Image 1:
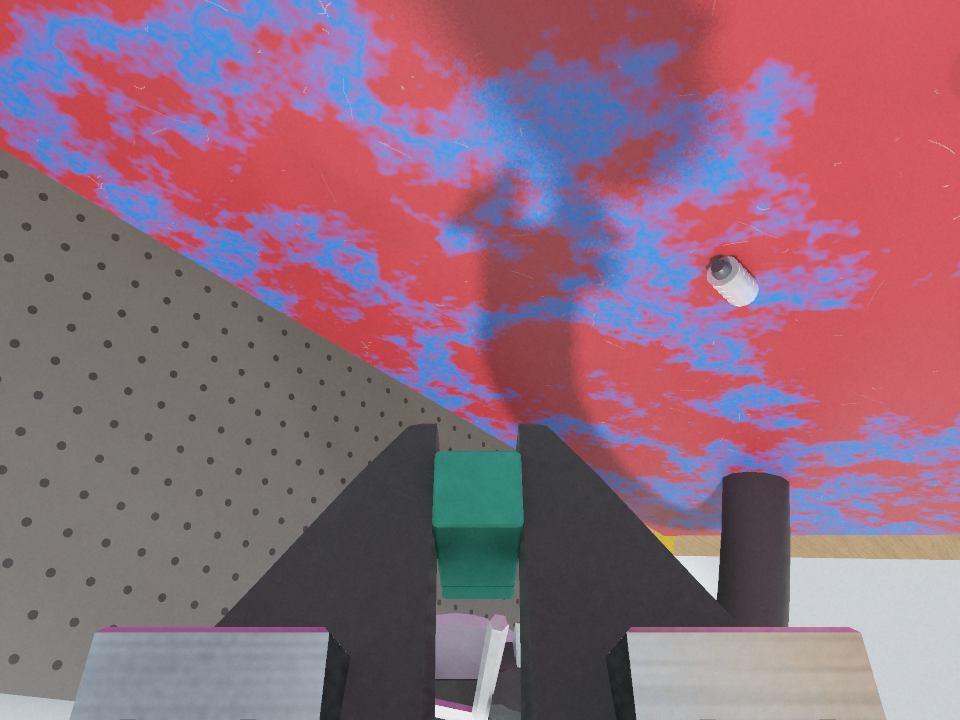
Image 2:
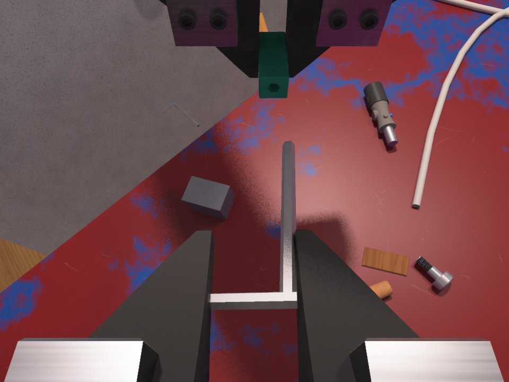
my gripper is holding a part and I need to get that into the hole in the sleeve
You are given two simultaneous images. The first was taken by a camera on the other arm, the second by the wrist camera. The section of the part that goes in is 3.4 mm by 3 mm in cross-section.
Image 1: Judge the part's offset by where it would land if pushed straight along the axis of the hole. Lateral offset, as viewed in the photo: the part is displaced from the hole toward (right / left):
Right
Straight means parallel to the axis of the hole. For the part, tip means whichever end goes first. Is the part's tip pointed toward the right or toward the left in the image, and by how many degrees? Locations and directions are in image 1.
Toward the right, 3°
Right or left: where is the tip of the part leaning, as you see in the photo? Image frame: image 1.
right
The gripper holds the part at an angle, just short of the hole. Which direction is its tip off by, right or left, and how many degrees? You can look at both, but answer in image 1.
Right, 3 degrees
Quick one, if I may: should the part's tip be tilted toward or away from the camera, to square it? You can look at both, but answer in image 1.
Toward
